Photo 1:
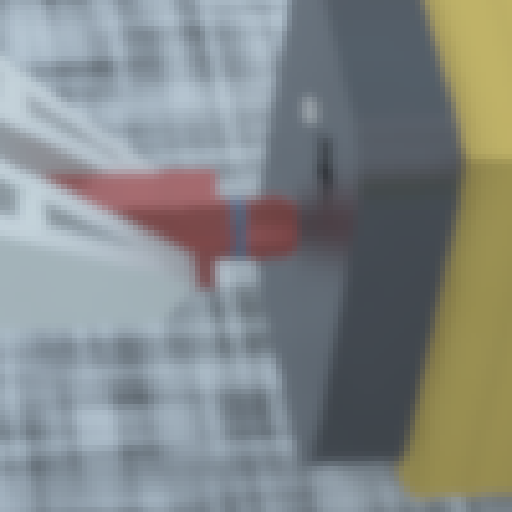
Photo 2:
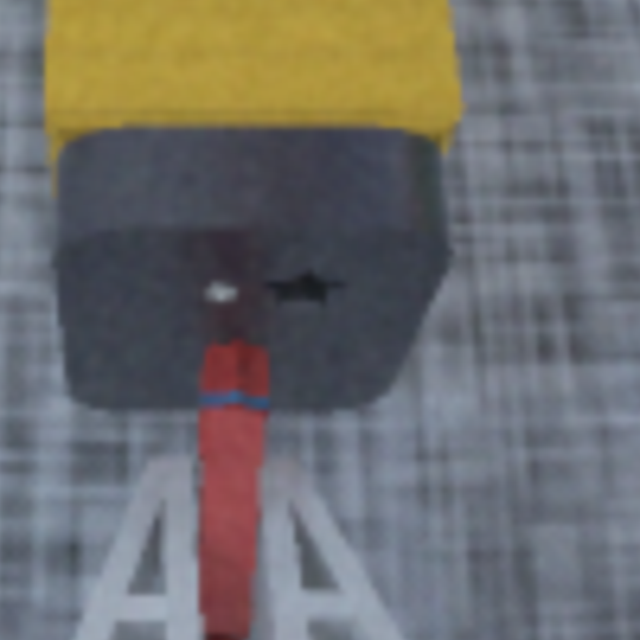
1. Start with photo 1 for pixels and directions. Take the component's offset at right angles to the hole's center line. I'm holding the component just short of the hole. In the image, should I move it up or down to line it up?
up

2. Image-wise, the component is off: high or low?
Low

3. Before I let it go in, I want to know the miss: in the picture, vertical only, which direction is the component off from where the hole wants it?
Down

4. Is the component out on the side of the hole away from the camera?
Yes

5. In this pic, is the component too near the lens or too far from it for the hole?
Too far

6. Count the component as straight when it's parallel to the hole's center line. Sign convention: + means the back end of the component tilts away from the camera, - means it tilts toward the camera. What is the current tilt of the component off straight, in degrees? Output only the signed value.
+6.3
